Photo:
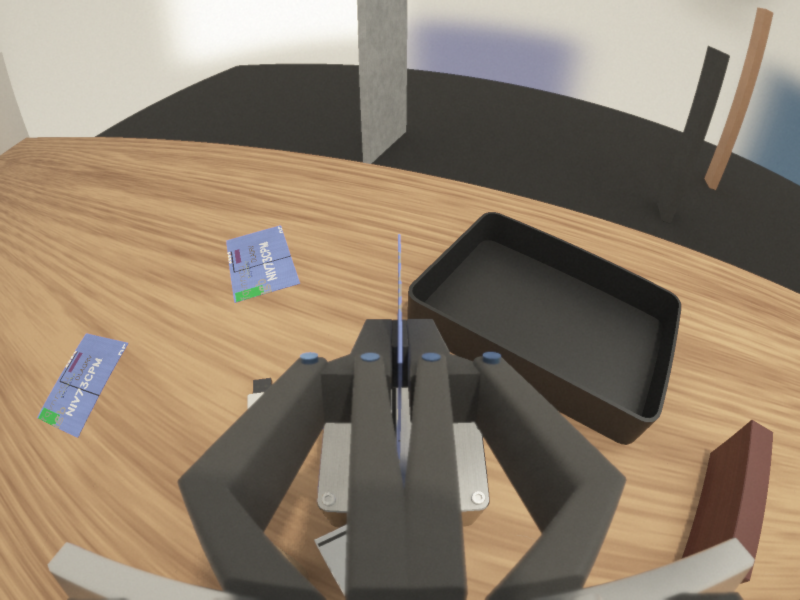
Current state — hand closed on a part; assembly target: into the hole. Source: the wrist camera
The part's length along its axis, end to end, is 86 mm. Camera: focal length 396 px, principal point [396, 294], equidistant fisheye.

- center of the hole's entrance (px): [394, 428]
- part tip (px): [398, 419]
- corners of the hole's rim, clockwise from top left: [391, 379], [396, 379], [396, 483], [391, 483]
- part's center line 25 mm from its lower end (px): [398, 392]
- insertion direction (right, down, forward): [0.00, 0.70, 0.71]
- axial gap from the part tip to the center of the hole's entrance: 1.8 mm
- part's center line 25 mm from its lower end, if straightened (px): [398, 392]
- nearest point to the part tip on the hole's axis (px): [394, 426]
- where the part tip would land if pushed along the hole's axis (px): [398, 420]
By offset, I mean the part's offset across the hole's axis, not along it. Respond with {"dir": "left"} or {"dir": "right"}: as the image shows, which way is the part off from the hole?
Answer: {"dir": "right"}
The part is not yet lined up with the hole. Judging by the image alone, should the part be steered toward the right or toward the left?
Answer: Toward the left
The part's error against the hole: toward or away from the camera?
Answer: Away
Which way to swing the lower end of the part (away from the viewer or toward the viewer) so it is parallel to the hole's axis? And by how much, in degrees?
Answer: 0.0 deg
